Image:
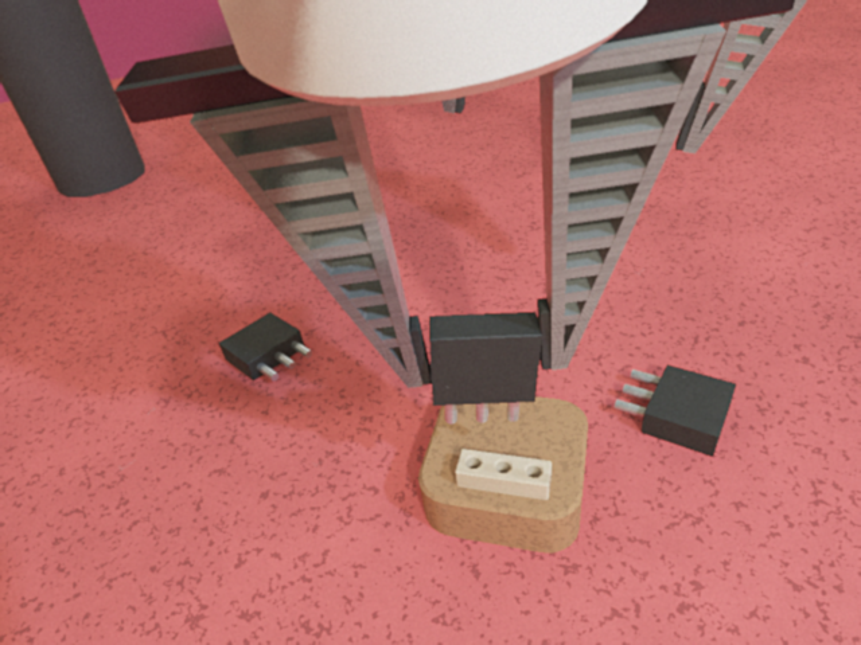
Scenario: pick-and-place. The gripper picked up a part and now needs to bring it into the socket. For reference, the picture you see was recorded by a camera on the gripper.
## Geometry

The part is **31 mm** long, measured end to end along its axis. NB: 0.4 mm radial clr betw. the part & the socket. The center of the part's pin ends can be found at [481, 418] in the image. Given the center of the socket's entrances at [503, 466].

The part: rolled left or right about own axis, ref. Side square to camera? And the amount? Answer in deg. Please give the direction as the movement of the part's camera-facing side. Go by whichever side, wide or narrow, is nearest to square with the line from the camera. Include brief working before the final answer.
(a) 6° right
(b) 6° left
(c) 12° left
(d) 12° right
Across its lower end, its midline runs from [445, 419] to [518, 416]
Square to the camera, that would run from [445, 416] to [518, 419]
So it's rolled about 6° right
Answer: a

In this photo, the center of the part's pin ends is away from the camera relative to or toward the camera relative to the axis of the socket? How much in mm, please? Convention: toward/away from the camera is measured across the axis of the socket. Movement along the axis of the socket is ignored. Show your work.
Lower end at [481, 418], socket at [503, 466]
Gap along the axis ≈ 11.3 mm
Pushed straight in, it lands at [483, 446]
Its miss has a component of 20.1 px away from the camera
Scale that way ≈ 2.94 px/mm
Offset = 20.1 / 2.94 = 6.8 mm
Answer: away, 6.8 mm

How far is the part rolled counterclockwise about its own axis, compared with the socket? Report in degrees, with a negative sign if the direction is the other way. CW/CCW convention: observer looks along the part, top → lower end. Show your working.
Across its lower end, its midline runs from [445, 419] to [518, 416]
Matched to the socket, that would run from [446, 412] to [518, 424]
So it's rolled about 16° counterclockwise
Answer: 16

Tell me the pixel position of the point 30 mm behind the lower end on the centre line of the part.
[483, 328]

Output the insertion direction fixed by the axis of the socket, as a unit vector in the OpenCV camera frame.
[0.11, 0.78, 0.61]

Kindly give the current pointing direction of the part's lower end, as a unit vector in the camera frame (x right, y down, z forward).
[0.04, 0.78, 0.63]
